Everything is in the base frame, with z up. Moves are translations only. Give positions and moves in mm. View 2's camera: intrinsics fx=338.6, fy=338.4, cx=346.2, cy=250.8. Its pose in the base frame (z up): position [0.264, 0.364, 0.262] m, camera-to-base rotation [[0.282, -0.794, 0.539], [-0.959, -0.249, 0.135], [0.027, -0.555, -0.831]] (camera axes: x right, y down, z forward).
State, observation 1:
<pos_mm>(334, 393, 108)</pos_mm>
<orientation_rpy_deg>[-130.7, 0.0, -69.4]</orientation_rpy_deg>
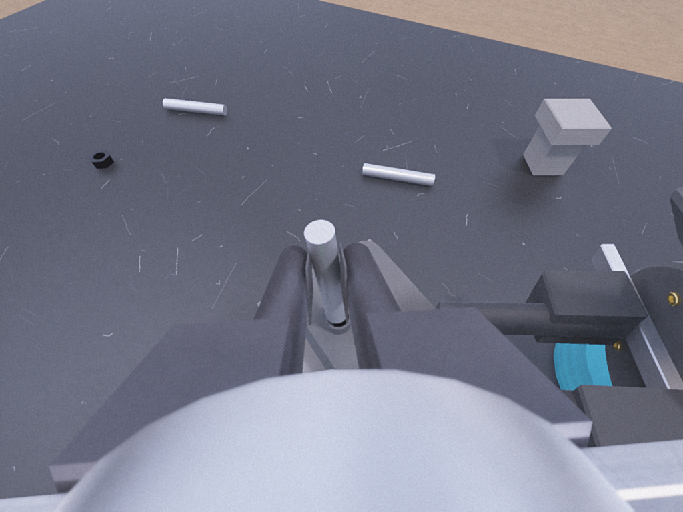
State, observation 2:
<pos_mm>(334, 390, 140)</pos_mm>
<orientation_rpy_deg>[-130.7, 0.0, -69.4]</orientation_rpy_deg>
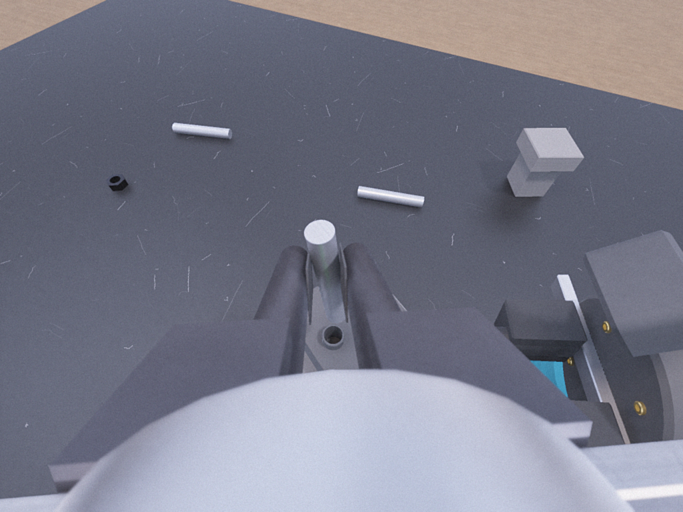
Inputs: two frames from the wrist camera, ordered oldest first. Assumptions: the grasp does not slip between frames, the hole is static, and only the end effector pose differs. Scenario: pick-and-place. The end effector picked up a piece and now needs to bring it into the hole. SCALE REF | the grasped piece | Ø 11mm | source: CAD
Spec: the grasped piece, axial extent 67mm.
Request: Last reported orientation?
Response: [-130.7, 0.0, -69.4]
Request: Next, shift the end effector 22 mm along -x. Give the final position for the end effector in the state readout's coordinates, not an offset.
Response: (312, 390, 140)
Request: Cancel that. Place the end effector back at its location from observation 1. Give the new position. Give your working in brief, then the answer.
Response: Now at (334, 390, 140)
Move by (0, 3, -32)
x: 334 + 0 = 334
y: 390 + 3 = 393
z: 140 - 32 = 108
=> (334, 393, 108)
